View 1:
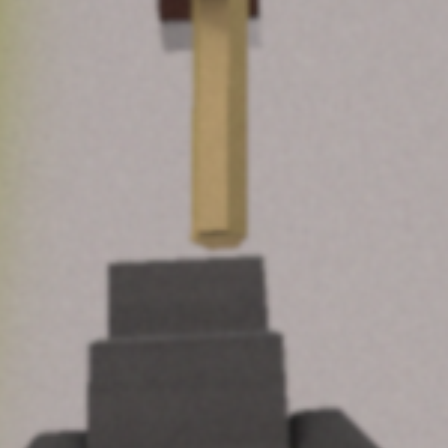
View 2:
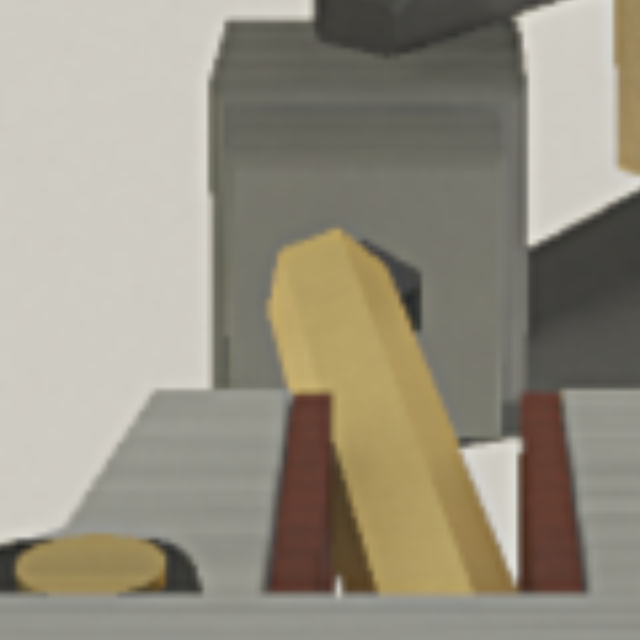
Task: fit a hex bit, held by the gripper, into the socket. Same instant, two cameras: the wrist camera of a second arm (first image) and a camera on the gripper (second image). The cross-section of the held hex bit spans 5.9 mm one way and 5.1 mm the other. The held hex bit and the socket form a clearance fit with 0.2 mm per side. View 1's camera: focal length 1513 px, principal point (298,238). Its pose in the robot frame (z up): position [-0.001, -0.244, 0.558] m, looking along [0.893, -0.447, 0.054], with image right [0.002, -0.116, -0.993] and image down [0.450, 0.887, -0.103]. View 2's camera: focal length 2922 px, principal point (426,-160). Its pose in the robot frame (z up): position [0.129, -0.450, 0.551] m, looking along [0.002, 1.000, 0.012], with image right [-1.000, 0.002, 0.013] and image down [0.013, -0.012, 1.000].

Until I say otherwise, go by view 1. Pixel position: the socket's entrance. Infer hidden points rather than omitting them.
(191,287)
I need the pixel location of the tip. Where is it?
(218,242)
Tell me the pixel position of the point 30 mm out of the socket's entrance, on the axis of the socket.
(187,31)
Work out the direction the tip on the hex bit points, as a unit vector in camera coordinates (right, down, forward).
[0.01, 0.94, -0.33]
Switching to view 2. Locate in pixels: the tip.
(326,286)
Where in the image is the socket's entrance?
(365,301)
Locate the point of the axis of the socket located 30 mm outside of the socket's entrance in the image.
(349,551)
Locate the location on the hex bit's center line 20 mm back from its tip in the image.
(373,426)
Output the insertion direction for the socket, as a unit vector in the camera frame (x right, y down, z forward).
[0.00, -0.18, 0.98]
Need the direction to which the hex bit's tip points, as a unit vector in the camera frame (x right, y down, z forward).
[-0.13, -0.14, 0.98]
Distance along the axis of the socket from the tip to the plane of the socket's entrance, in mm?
6 mm
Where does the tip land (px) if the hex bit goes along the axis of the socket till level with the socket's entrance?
(330,249)
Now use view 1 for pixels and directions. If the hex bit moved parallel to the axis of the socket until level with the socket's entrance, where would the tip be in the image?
(220,293)
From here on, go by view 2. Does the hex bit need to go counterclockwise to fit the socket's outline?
Yes
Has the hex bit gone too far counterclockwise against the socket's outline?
No
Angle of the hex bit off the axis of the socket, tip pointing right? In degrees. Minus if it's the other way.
-7
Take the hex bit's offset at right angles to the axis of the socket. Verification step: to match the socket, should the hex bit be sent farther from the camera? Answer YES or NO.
YES
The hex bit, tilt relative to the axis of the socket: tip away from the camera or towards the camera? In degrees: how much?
3° away
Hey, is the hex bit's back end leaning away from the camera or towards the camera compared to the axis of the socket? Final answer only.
Towards
